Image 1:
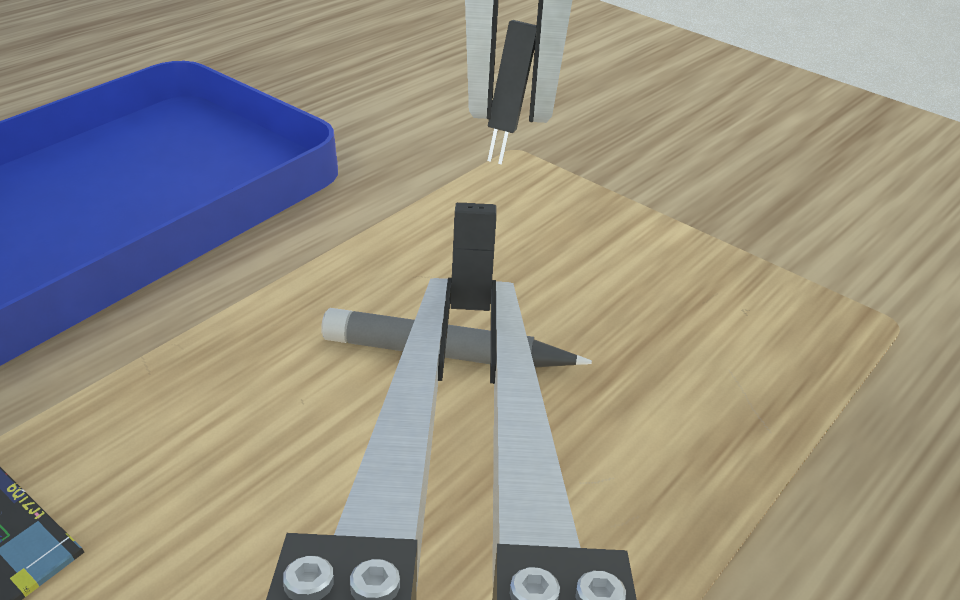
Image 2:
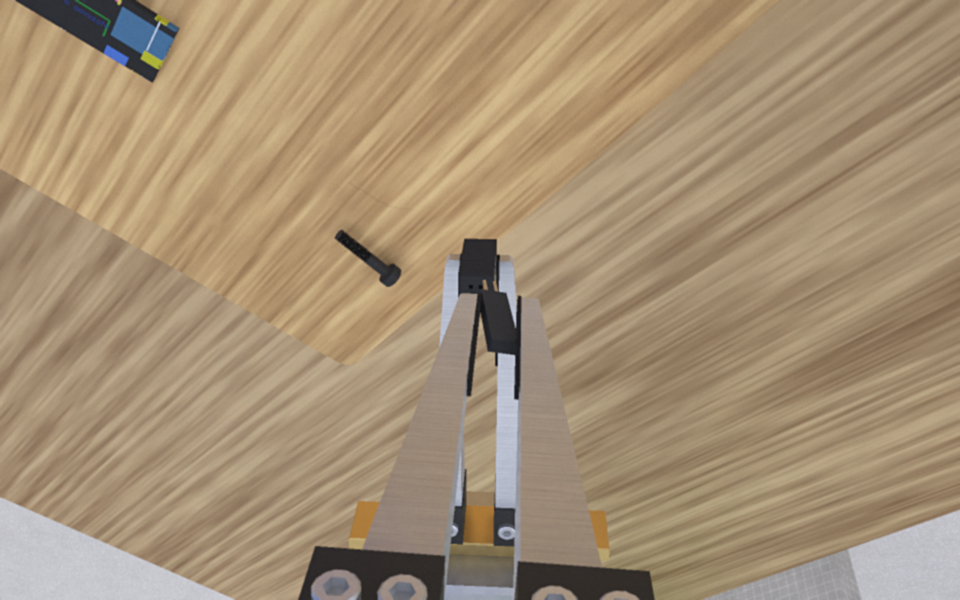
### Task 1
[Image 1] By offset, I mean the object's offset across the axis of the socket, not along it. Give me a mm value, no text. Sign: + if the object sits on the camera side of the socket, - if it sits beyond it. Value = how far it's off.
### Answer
-6
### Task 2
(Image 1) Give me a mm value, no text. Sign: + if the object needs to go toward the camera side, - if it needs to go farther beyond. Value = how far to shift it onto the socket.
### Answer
6
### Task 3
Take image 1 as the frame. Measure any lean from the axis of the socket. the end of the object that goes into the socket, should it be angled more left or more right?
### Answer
right
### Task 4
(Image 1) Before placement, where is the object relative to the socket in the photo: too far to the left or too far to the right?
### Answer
It's too far to the right.
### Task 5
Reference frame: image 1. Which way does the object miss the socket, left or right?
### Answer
right
